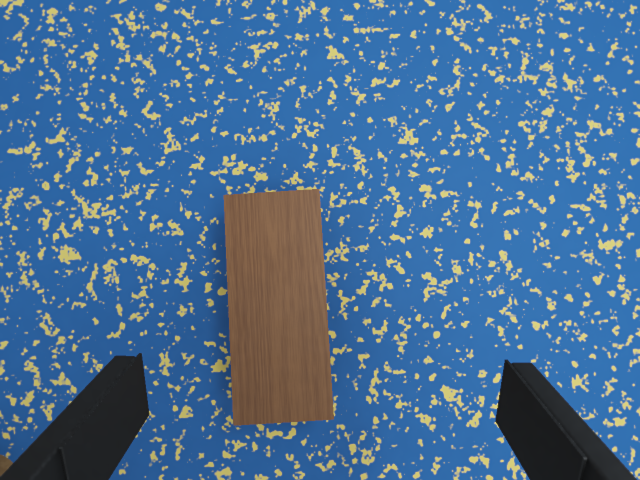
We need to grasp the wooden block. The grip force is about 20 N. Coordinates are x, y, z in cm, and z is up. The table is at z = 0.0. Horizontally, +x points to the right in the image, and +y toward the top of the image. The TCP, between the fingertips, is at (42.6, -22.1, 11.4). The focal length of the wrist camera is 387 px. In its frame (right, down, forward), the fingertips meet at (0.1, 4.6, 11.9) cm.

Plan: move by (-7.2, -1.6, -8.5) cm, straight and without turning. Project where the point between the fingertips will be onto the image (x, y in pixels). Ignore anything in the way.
(185, 370)

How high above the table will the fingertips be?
2.8 cm

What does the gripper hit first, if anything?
The wooden block
